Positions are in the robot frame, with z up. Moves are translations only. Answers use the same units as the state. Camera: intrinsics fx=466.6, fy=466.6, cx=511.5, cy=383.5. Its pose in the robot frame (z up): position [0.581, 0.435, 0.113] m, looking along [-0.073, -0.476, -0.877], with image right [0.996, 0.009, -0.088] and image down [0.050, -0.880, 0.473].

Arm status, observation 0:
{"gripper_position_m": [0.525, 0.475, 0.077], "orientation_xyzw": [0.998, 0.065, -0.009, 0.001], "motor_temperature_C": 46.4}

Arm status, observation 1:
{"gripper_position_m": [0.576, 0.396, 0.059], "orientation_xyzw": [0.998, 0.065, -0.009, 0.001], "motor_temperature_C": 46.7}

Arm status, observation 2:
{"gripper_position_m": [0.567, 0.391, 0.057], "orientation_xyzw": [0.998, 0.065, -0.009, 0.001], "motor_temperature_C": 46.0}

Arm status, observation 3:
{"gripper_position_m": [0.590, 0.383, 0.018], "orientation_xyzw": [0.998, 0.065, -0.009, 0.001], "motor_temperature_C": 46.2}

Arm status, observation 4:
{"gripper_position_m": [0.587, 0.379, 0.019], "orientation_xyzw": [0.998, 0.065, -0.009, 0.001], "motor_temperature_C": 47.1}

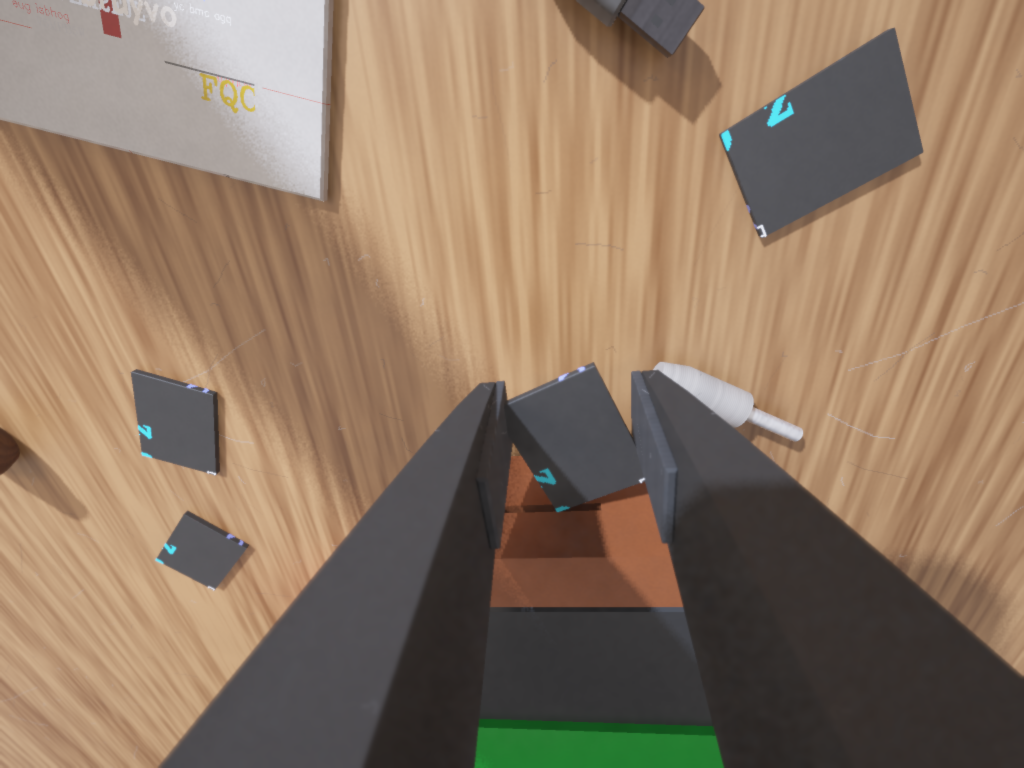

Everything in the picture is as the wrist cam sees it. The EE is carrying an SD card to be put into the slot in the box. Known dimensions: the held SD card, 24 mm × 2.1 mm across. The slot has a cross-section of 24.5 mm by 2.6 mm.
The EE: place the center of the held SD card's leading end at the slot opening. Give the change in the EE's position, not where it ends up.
[-0.012, -0.007, -0.001]
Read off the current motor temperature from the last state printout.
47.1 C
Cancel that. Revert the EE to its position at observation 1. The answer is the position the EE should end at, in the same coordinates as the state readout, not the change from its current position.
[0.576, 0.396, 0.059]
